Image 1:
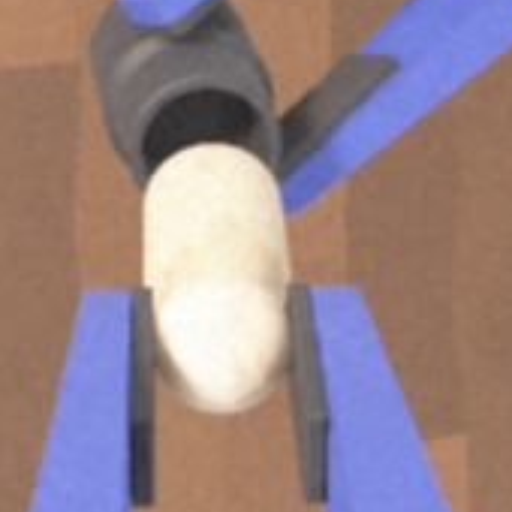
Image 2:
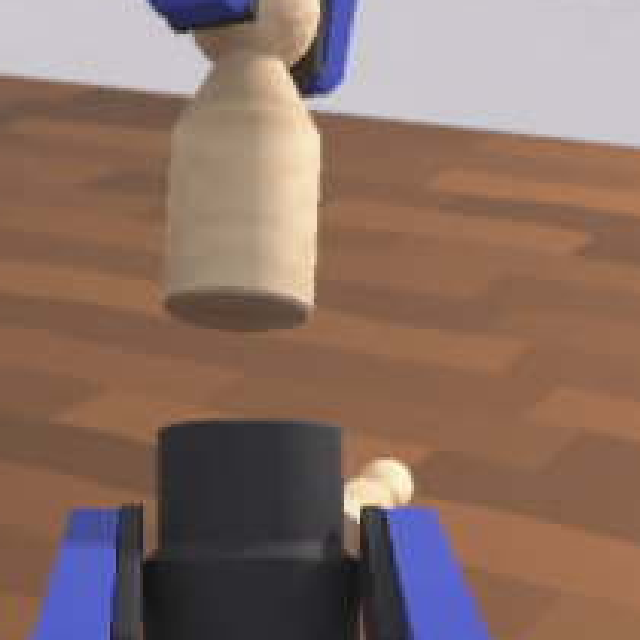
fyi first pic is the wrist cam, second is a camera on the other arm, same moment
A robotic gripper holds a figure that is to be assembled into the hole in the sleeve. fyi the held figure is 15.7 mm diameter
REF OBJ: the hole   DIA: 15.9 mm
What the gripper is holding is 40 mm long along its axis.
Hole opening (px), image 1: [205, 149]
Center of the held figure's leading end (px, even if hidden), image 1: [212, 206]
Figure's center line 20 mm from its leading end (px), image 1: [217, 283]
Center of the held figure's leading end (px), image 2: [236, 313]
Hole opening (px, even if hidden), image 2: [250, 428]
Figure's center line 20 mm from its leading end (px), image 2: [246, 129]
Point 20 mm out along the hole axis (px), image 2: [249, 234]
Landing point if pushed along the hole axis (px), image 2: [237, 429]
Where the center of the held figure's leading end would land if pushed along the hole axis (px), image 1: [197, 165]

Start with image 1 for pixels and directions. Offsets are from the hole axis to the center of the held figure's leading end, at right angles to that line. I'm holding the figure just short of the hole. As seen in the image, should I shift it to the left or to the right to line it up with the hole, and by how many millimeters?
To the right, 1.6 mm

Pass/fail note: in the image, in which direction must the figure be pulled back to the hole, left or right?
Right

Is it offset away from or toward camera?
Away

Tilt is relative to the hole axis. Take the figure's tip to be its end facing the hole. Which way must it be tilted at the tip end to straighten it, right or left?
left

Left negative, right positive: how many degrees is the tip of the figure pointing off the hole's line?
6.8°
